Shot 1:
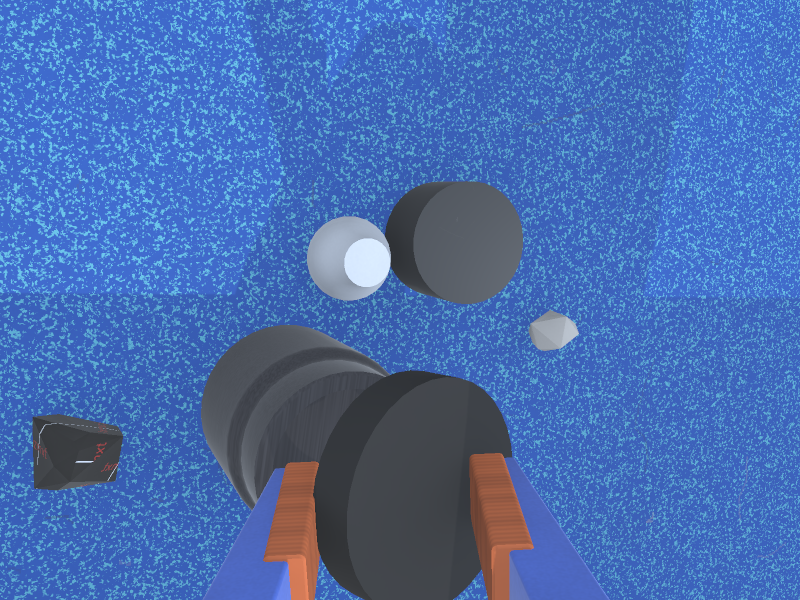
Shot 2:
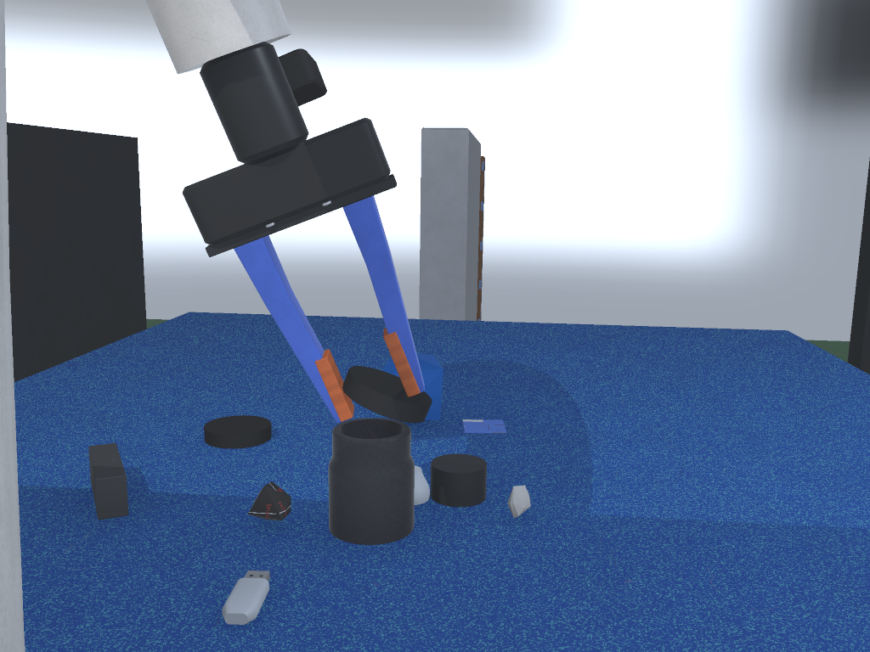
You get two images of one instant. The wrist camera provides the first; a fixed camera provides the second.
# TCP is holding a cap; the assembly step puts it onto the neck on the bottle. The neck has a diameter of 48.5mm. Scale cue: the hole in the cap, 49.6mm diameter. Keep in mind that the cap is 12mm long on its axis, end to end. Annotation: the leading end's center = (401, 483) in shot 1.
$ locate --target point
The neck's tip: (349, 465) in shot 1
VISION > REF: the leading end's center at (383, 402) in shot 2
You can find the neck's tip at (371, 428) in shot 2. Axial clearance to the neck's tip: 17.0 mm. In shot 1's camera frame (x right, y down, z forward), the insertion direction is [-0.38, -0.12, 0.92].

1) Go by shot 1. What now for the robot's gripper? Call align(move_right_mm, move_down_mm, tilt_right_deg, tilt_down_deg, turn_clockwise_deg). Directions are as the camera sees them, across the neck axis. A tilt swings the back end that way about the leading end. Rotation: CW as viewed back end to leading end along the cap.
align(-7.3, 0.0, -21, 1, 0)
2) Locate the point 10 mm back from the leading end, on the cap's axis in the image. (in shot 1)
(431, 493)
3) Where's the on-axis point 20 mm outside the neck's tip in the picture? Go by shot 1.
(377, 491)
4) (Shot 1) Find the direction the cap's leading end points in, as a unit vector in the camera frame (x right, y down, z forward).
[-0.69, -0.08, 0.72]
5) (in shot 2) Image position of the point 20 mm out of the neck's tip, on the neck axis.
(371, 397)
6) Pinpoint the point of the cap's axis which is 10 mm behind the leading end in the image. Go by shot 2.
(389, 387)
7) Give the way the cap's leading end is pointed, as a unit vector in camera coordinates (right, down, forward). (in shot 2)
[-0.38, 0.91, 0.16]
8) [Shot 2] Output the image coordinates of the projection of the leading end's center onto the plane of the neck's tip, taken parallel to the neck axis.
(383, 429)
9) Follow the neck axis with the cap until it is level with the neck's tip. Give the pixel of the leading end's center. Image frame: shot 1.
(376, 462)
